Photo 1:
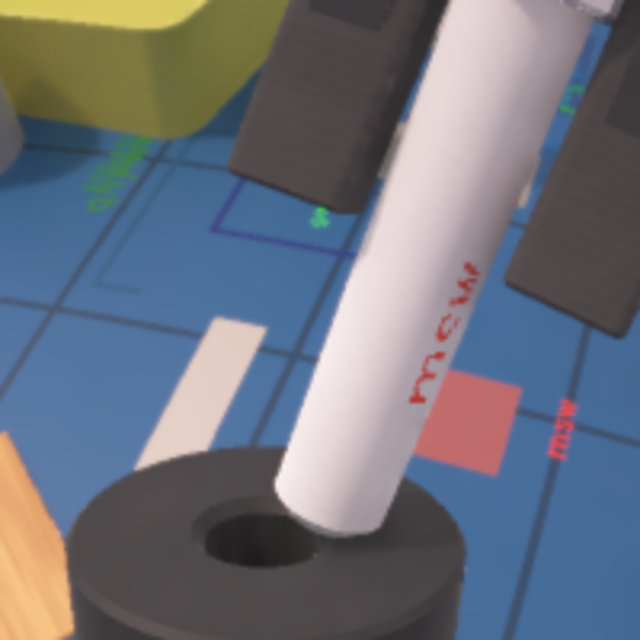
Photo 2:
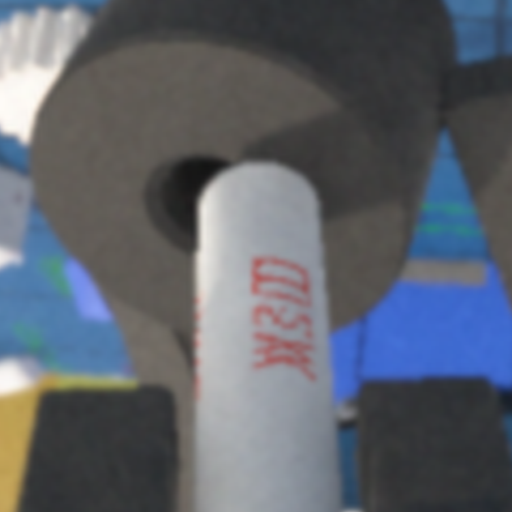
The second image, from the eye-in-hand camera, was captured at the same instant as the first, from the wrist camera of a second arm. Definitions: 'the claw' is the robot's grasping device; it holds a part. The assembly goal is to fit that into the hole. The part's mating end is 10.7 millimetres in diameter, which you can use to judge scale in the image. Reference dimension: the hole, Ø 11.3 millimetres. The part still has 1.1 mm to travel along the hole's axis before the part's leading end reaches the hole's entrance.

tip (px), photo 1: (324, 515)
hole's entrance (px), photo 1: (262, 529)
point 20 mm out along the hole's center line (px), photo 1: (264, 328)
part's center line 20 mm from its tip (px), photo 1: (397, 327)
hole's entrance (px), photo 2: (211, 210)
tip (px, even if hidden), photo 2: (259, 200)
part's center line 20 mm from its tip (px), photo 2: (263, 344)
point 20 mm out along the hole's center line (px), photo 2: (146, 357)
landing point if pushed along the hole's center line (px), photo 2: (262, 193)
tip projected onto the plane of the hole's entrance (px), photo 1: (323, 525)
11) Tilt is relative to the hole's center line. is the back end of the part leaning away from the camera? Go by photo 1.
no
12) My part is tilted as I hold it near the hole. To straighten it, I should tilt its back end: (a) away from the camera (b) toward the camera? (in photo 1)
a
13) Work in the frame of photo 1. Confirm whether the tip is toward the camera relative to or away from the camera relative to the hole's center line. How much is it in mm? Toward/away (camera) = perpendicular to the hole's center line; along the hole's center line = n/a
1.1 mm away
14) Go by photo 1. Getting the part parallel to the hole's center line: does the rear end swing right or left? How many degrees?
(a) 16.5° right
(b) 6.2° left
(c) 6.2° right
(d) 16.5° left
d
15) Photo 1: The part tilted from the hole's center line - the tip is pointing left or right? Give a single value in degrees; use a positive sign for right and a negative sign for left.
-16.5
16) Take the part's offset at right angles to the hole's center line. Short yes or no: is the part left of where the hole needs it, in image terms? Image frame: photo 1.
No
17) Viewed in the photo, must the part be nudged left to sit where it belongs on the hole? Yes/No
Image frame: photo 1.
Yes
